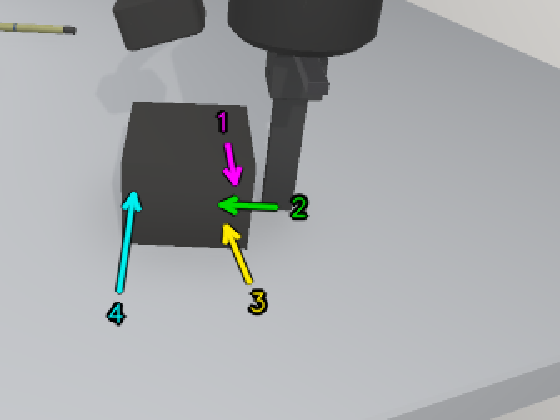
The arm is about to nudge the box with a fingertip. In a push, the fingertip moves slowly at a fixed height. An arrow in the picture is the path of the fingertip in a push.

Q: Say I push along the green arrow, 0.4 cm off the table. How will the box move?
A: It slides along with almost no turn.
